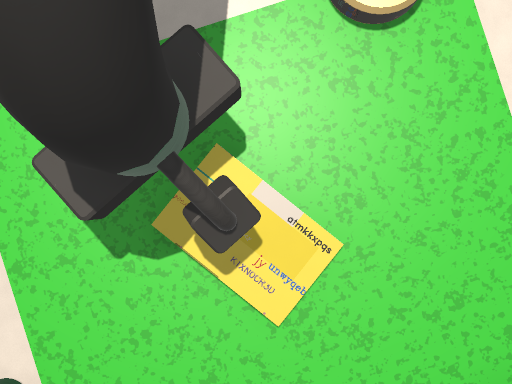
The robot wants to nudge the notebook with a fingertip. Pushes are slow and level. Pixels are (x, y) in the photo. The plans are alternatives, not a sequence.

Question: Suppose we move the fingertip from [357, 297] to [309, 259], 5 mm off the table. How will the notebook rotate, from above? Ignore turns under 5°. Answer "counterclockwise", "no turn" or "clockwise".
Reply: no turn

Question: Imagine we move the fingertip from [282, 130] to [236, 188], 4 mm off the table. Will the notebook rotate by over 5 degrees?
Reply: Yes

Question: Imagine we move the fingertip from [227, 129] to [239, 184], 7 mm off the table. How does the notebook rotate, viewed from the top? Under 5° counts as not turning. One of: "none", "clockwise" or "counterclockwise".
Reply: counterclockwise
